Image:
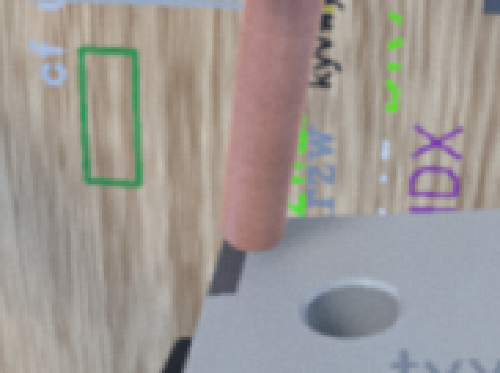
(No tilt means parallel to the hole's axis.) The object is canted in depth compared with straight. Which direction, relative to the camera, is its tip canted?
Away from the camera
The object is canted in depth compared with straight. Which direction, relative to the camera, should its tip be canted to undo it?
Toward the camera
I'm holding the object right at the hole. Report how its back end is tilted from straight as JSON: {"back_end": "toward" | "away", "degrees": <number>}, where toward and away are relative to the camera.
{"back_end": "toward", "degrees": 18}
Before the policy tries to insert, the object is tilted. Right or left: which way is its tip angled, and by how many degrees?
Left, 11 degrees
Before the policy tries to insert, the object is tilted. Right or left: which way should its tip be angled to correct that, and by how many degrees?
Right, 11 degrees
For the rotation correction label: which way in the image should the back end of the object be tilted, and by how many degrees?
Left, 11°
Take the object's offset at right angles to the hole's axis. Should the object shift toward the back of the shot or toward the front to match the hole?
Toward the front
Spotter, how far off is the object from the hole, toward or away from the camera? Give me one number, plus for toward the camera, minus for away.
-19 mm
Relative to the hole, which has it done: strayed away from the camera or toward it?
away
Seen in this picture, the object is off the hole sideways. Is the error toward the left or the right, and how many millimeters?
Toward the left, 13 mm
